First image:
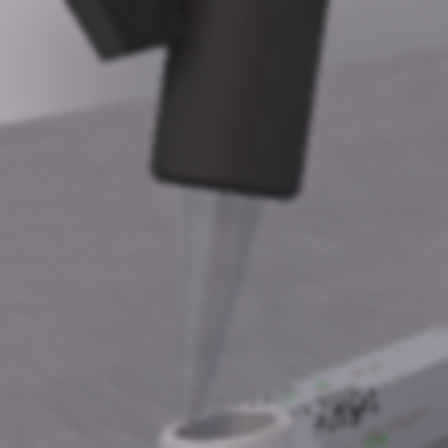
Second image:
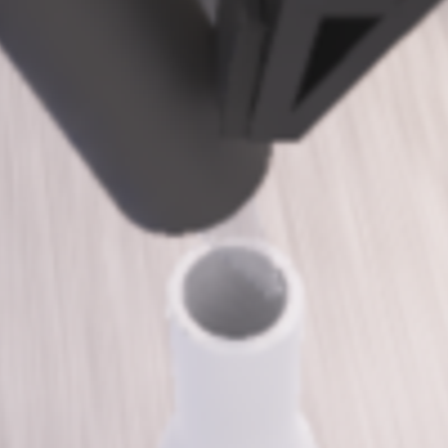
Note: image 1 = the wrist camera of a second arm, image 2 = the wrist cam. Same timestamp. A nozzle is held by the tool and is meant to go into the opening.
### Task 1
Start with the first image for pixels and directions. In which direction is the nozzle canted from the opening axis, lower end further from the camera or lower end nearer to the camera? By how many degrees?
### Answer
Nearer, 7 degrees
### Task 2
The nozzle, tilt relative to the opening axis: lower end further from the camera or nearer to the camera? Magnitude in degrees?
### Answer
Nearer, 7 degrees
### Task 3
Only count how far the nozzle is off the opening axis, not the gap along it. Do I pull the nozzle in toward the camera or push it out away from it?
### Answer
Push it out away from the camera, 0.8 mm.
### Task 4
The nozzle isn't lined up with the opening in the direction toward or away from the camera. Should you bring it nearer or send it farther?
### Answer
Farther
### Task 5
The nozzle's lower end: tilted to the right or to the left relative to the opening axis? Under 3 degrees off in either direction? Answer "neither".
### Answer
Left
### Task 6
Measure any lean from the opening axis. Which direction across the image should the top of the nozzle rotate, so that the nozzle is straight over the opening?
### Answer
Left
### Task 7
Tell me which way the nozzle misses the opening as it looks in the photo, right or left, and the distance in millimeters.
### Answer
Left, 3.4 millimeters
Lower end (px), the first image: (189,428)
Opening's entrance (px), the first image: (225,425)
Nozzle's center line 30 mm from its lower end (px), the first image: (235,110)
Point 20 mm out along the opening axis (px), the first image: (195,217)
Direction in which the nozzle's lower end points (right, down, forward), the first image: [-0.14, 0.99, 0.05]
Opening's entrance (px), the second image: (234,291)
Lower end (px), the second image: (272,290)
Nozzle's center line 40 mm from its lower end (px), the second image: (115,43)
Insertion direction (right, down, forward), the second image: [0.09, 0.68, 0.72]
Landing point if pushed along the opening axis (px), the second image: (272,292)
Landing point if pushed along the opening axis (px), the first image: (189,433)
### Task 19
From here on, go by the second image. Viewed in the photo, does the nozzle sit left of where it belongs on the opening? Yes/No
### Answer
No
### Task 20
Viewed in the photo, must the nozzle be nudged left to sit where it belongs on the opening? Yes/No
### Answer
Yes
